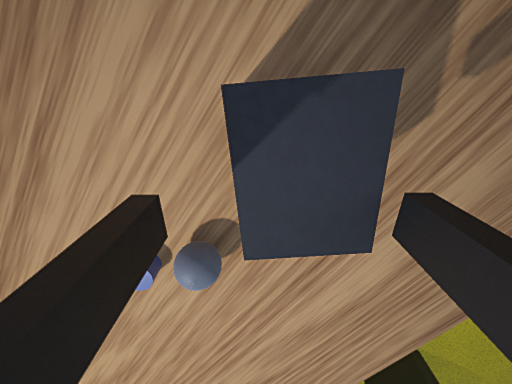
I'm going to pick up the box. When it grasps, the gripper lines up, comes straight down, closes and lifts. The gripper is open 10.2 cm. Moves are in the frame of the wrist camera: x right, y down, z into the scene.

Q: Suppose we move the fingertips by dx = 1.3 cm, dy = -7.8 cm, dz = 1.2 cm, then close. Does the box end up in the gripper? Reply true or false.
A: false
